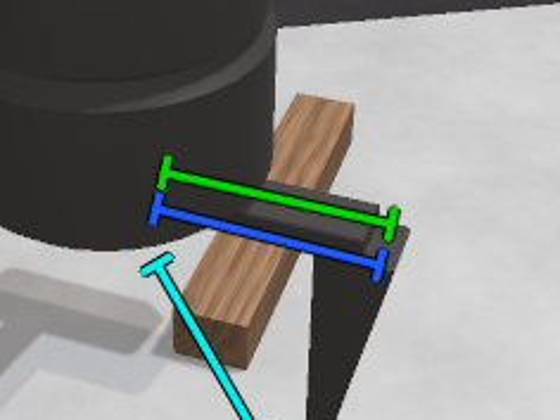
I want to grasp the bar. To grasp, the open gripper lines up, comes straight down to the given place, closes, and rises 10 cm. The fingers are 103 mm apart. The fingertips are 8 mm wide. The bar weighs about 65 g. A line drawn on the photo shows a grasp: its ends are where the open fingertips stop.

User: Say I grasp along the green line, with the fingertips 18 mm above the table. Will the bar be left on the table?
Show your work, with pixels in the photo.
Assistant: Open fingertips: (164, 172) and (391, 224)
Way in: clear.
The fingers overlap it by 4 mm from their tips.
Width at the pads: 28 mm
Once gripped, the pads press on it head-on.
Weight: about 65 g
Center of mass: (275, 213), 2 mm horizontally from the middle of where it's gripped
The pads can hold that.
Answer: No.
